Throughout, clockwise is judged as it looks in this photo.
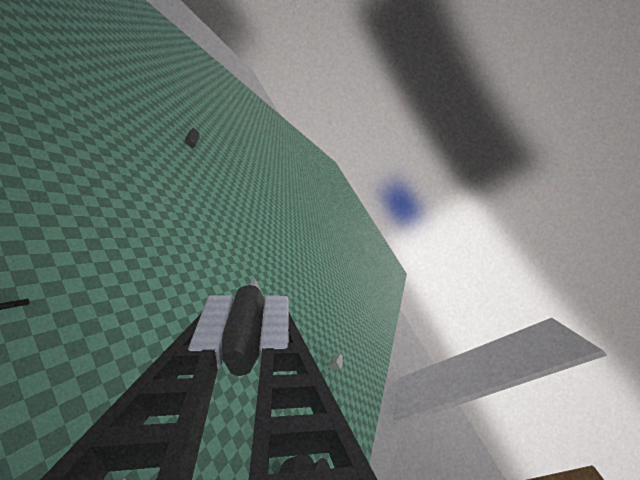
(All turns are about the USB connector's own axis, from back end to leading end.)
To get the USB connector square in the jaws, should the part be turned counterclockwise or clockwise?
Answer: Clockwise
